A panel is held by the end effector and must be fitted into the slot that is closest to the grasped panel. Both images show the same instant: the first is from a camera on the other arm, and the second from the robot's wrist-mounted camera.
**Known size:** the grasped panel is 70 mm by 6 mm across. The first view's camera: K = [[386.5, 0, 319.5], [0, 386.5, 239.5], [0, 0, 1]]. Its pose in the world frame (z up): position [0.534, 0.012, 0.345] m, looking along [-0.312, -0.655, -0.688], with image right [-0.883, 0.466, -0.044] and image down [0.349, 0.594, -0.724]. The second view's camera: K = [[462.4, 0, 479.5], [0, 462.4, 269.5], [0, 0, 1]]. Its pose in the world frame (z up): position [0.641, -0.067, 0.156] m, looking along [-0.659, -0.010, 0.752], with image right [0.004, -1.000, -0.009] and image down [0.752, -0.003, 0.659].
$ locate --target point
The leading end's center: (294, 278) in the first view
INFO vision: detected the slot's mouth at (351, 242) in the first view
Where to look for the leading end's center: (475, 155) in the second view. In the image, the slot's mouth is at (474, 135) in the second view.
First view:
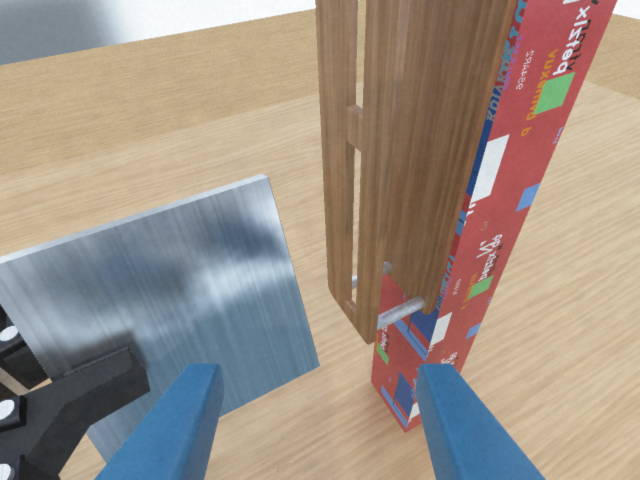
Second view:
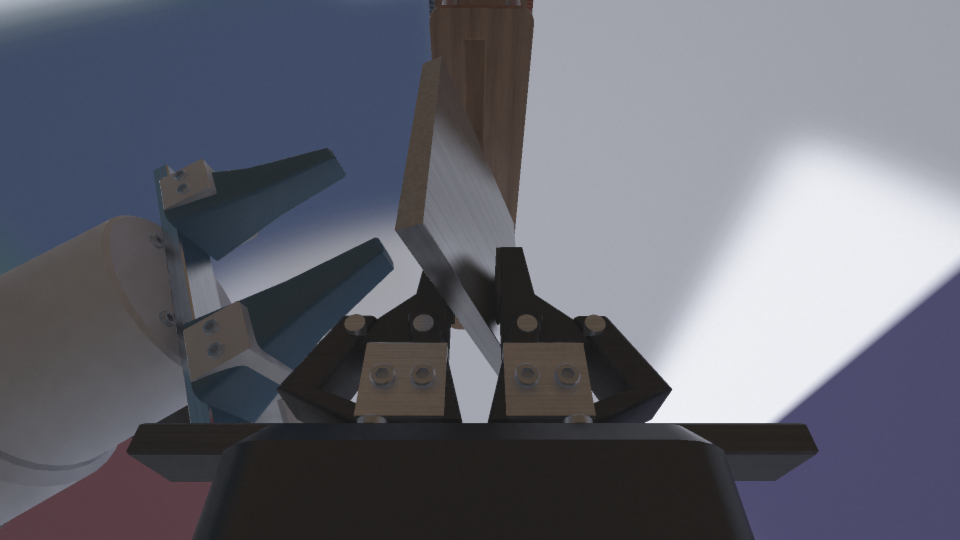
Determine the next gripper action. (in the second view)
Turn the panel 21 degrees clockwise, as seen from its back end. Shift the panel 5.9 mm away from the viewer. Then push it straight in.

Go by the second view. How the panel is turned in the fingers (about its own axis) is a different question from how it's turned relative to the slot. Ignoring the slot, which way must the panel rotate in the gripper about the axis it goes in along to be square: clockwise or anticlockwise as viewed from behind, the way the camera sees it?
clockwise

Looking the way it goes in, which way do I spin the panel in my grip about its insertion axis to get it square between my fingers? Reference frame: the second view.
Clockwise

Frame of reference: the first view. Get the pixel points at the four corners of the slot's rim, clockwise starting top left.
(347, 142), (359, 153), (354, 313), (346, 301)

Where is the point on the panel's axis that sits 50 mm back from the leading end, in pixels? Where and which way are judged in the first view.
(134, 346)

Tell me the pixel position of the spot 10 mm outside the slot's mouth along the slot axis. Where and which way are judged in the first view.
(325, 253)

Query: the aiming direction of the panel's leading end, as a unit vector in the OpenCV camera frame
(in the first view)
[0.88, -0.35, 0.31]

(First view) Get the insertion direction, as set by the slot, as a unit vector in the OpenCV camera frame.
[0.88, -0.35, 0.31]

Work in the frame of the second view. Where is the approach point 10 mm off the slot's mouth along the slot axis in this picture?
(474, 150)

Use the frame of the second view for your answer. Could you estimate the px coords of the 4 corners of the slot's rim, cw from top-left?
(464, 40), (484, 40), (482, 205), (467, 205)

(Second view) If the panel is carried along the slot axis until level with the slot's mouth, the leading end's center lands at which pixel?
(475, 121)

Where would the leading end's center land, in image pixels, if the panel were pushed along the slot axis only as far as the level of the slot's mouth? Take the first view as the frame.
(351, 254)

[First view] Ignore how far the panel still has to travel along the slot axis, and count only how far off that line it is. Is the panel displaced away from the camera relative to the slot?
Yes
